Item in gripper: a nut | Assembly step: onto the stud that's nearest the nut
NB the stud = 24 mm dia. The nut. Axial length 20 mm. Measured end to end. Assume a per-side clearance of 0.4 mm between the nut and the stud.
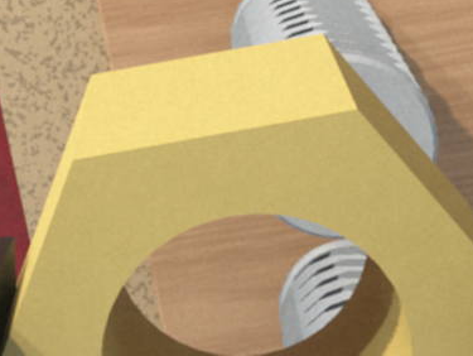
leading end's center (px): (241, 239)
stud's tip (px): (341, 150)
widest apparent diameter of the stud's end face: 184 px
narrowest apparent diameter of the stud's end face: 173 px
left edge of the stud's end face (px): (251, 167)
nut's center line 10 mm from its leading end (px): (248, 292)
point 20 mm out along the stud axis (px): (366, 226)
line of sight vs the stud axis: 23 degrees
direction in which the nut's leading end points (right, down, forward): [-0.02, -0.17, 0.98]
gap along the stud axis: 23.4 mm
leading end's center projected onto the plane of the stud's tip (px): (234, 148)
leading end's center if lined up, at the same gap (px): (372, 241)
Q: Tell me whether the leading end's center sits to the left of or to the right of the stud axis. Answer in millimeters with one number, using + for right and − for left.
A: -12.4
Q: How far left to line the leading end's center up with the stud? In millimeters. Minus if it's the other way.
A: -12.4
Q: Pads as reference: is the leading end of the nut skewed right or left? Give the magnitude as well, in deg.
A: left, 1 degree
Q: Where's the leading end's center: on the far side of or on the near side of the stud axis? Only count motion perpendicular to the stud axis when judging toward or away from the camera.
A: near side
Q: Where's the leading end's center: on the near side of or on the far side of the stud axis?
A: near side
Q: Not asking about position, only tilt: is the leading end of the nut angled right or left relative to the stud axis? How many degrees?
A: left, 1 degree
